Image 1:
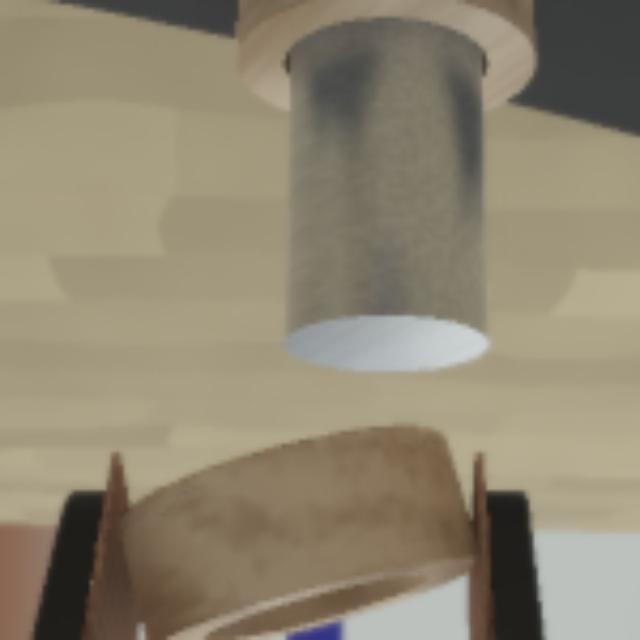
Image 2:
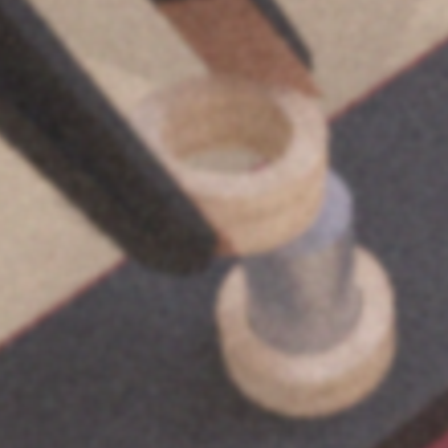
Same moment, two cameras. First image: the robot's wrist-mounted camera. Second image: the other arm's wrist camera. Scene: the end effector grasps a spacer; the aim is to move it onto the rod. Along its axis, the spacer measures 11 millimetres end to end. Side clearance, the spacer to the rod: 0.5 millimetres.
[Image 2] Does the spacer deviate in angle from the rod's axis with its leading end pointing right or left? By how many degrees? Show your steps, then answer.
Leading end at (226, 191)
10 mm back along its center line: (227, 136)
If it were straight, that would be at (219, 149)
The difference has a component of 10.0 px right
At about 7.29 px/mm, that's 10.0 / 7.29 = 1.4 mm
Its back end leans asin(1.4 / 10) = 8° that way, so its leading end points left
Final answer: 8° left
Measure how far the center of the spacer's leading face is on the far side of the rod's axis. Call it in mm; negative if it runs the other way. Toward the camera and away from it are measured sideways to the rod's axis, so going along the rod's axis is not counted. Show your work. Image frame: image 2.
Image 2: leading end at (226, 191), rod at (291, 208)
Image 1: leading end at (282, 482), rod at (386, 345)
Let g be the gap along the axis, d the offset away from image 2's camera, and s the offset to the right in image 2
s ≈ -8.9 mm
In image 2 it looks 3.7 mm out along the axis: 0.58 g + 0.81 d + 0.02 s = 3.7
In image 1 it looks 11.1 mm out along the axis: 0.96 g - 0.14 d + 0.23 s = 11.1
Solving: g = 13.0 mm, d = -4.5 mm
Final answer: -4.5
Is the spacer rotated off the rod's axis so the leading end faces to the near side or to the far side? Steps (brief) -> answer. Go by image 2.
Leading end at (226, 191)
10 mm back along its center line: (227, 136)
If it were straight, that would be at (219, 149)
The difference has a component of 13.3 px to the far side
At about 5.73 px/mm, that's 13.3 / 5.73 = 2.3 mm
Its back end leans asin(2.3 / 10) = 13° that way, so its leading end points to the near side
Final answer: Near side
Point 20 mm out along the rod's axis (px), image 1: (386, 576)
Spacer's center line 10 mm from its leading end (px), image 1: (314, 601)
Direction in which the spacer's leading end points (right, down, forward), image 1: [-0.27, -0.94, 0.19]
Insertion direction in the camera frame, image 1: [0.00, -0.98, 0.19]
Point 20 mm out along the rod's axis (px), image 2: (280, 126)
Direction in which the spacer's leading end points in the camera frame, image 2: [-0.08, 0.80, 0.59]
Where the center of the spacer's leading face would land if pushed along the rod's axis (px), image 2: (235, 243)
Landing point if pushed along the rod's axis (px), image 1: (284, 328)
